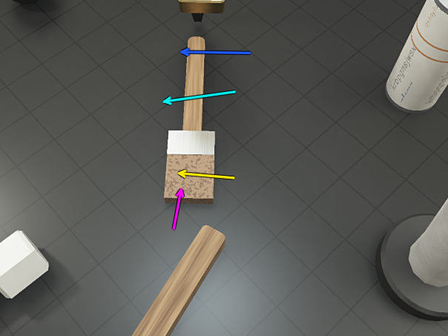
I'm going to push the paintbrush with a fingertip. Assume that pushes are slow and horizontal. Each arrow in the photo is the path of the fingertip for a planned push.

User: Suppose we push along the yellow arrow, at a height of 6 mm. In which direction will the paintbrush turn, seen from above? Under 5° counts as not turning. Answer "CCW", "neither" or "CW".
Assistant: CW
